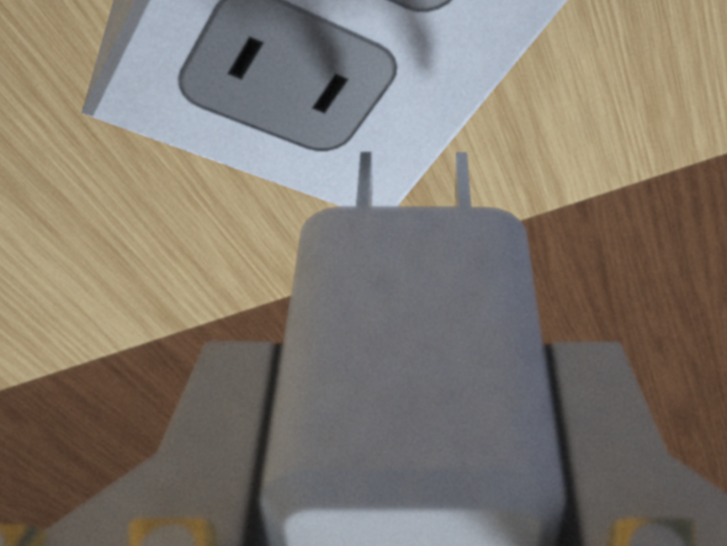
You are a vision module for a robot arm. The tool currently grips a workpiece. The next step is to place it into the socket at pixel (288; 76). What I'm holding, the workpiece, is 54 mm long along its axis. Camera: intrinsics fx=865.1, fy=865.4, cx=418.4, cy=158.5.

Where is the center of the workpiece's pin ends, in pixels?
[413, 168]
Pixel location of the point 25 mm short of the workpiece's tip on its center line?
[413, 308]
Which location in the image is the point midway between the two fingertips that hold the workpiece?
[413, 384]
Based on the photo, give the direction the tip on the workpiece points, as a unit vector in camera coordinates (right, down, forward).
[0.00, -0.62, 0.78]
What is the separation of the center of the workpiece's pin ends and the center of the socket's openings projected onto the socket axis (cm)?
1.02
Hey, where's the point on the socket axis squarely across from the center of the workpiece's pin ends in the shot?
[288, 124]
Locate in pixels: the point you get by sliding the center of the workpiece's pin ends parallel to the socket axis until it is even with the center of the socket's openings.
[406, 120]
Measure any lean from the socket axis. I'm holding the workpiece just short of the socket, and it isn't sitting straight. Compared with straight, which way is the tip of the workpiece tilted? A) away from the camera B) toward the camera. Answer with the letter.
A
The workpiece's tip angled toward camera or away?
away
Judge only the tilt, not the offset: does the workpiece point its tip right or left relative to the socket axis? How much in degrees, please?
6° right
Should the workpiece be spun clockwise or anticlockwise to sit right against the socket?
clockwise
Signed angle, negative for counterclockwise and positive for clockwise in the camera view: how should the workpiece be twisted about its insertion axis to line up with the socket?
32°
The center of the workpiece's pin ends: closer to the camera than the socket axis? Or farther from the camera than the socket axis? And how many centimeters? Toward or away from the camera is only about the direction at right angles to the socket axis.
0.92 cm farther
